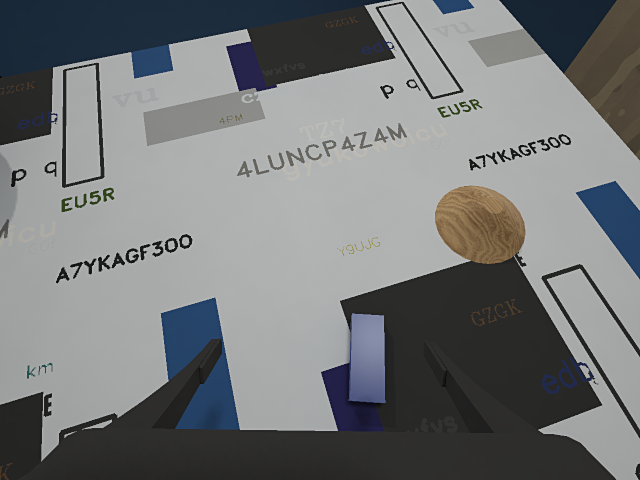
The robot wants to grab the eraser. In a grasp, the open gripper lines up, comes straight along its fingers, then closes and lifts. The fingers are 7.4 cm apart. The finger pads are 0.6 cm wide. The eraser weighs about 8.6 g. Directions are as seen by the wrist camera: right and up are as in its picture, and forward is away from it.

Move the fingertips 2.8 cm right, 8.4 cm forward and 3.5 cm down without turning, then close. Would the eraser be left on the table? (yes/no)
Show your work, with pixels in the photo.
Open fingertips: (306, 361) and (428, 362)
Their height above the table: 0.6 cm
Way in: clear.
The fingers overlap it by 0.8 cm from their tips.
Width at the pads: 1.9 cm
Once gripped, the pads press on it head-on.
Weight: about 8.6 g
Center of mass: (366, 357)
The pads can hold that.
Answer: no

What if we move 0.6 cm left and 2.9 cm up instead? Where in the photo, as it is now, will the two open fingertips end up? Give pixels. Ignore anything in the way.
(206, 266) and (407, 267)

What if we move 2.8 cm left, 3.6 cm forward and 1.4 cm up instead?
(183, 293) and (340, 295)

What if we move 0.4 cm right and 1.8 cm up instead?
(233, 298) and (434, 300)

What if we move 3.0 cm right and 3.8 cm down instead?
(302, 449) and (504, 452)

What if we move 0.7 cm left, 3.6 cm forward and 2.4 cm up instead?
(229, 271) and (386, 273)

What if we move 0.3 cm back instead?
(219, 348) and (426, 350)

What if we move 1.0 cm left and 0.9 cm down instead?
(195, 370) and (396, 372)

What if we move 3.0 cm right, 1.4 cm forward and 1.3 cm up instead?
(306, 303) and (488, 304)
